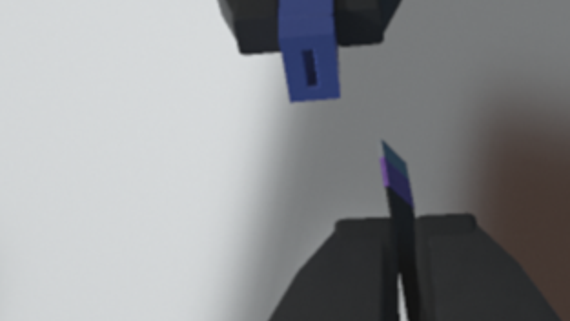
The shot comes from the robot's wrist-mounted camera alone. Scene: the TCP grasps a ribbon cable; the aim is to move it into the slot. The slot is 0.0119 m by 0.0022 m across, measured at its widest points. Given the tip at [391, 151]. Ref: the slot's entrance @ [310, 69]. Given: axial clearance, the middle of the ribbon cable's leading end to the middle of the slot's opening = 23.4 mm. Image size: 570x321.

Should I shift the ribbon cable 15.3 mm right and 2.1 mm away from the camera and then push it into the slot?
Not yet. That move goes the wrong way. Swing the ribbon cable's tail end 4° left and 2° towards the camera, pivoting on its tip. Turn it 26° clockwise, as seen from its tail end. Shift the ribbon cable 15.3 mm left and 2.1 mm away from the camera. Then slide it straight in.
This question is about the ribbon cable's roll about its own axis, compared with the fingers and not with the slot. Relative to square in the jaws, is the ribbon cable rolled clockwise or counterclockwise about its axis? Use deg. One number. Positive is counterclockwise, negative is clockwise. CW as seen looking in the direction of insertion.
26
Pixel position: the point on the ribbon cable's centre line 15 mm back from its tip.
[404, 222]
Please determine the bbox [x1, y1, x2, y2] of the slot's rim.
[302, 50, 318, 88]
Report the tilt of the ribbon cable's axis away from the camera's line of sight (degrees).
57
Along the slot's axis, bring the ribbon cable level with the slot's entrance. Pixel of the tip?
[382, 58]
